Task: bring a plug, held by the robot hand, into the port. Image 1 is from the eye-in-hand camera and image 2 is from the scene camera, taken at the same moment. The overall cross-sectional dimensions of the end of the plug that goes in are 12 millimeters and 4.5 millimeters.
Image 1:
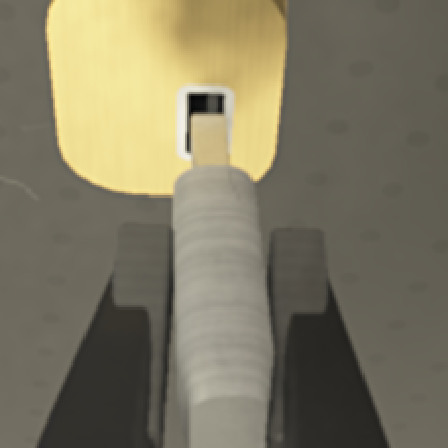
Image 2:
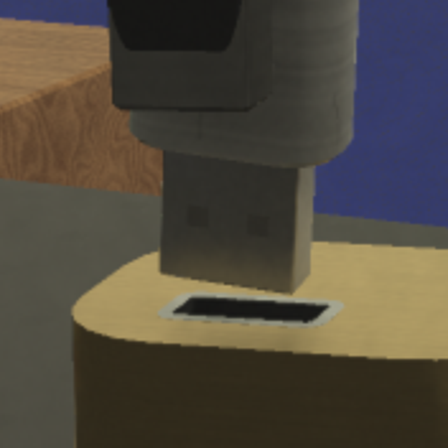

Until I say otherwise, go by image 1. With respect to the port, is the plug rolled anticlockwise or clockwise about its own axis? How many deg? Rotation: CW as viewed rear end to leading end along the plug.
Anticlockwise, 1°
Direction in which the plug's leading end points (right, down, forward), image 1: [-0.06, -0.61, 0.79]

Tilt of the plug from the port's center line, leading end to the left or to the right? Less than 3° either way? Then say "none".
Left

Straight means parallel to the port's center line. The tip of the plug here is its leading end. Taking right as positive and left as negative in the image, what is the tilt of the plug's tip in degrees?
-5°
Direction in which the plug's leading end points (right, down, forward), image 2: [-0.06, 0.98, 0.16]
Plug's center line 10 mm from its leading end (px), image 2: [239, 162]

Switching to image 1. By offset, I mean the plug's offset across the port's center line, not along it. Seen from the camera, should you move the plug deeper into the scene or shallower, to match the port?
Shallower
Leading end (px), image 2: [234, 275]
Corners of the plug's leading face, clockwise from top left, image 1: [191, 114], [226, 113], [224, 178], [191, 179]
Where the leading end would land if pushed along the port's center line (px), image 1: [209, 130]
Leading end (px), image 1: [208, 147]
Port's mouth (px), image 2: [251, 309]
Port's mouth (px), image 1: [205, 124]

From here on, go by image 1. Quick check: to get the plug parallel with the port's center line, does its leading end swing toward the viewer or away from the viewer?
Toward

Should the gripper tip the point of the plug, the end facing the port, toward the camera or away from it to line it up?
Toward the camera
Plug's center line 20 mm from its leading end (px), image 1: [216, 264]
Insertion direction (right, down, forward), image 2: [0.01, 1.00, 0.06]
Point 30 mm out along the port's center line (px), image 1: [194, 320]
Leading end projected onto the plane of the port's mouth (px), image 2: [235, 311]
